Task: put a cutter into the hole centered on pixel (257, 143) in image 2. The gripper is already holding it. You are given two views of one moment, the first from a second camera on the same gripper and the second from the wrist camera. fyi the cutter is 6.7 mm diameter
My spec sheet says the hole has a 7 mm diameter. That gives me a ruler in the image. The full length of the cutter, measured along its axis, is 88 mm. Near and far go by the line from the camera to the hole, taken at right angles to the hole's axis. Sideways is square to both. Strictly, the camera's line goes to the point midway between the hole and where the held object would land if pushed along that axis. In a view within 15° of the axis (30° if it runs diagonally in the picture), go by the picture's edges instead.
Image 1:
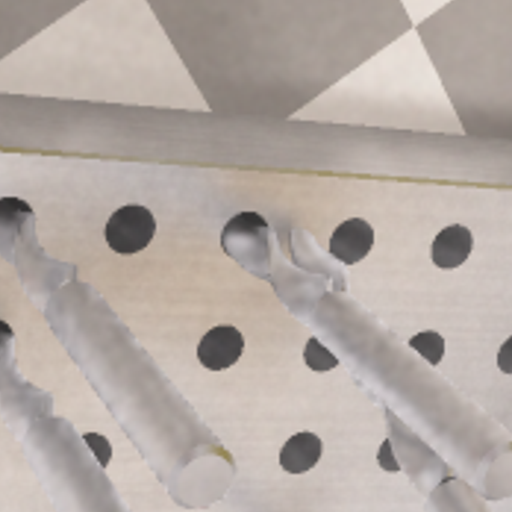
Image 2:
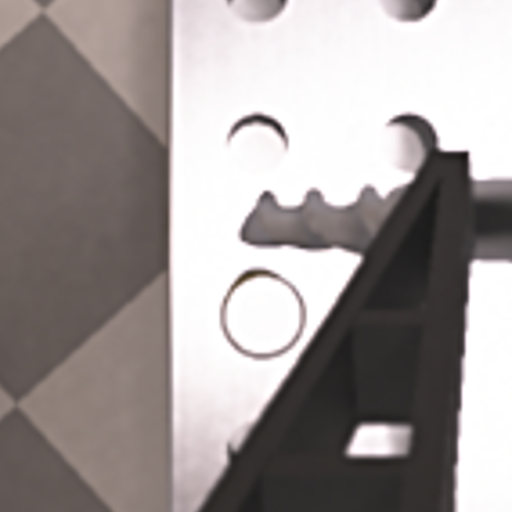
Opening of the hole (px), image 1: (351,241)
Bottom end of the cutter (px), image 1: (304,243)
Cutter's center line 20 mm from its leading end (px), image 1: (358,336)
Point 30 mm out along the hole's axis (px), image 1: (462,330)
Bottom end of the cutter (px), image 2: (258,219)
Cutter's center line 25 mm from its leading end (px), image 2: (327,219)
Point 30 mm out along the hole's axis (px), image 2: (259,125)
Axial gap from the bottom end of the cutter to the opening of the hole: 1.6 mm
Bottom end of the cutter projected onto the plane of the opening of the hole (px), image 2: (258,219)
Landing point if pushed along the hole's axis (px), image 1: (299,238)

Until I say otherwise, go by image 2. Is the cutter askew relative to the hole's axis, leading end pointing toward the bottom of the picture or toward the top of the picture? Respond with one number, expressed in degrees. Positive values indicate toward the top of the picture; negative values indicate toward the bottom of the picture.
1

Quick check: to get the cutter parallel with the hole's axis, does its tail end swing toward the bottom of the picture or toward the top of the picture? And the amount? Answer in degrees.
1 degree up

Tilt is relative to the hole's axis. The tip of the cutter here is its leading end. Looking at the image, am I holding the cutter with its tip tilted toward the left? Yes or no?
Yes

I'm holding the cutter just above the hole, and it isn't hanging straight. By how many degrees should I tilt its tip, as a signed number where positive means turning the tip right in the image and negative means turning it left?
15°

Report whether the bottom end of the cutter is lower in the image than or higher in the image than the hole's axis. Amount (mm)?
8.3 mm lower

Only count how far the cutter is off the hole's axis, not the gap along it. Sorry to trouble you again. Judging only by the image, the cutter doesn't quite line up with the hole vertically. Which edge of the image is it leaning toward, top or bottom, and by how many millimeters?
Bottom, 8.3 mm
